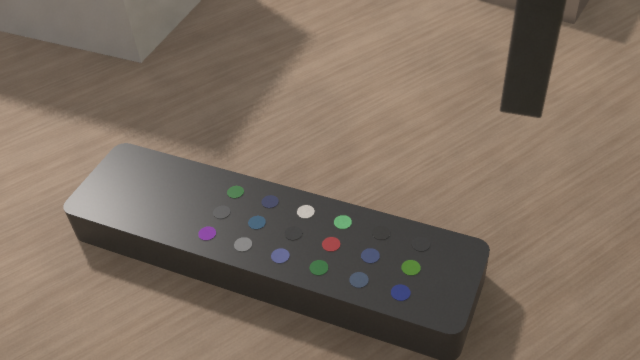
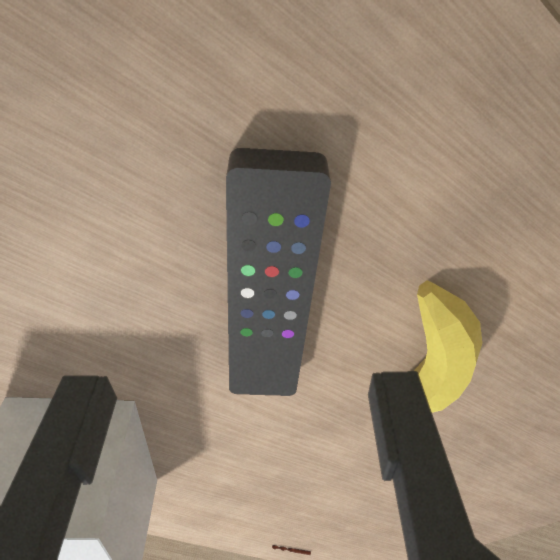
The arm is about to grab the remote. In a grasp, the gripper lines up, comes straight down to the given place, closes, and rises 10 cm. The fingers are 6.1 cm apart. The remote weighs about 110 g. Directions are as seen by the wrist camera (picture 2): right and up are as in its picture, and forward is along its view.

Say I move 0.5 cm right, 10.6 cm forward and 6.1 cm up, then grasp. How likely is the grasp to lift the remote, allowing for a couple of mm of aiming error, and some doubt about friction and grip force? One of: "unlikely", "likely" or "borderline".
likely

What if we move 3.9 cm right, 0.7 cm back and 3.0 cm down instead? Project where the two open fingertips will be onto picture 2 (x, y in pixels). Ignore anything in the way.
(276, 529) and (550, 526)

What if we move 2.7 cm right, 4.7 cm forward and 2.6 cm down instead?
(243, 429) and (421, 427)

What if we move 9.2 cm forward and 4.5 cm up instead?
(190, 236) and (328, 234)

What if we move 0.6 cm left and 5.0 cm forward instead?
(148, 352) and (322, 350)
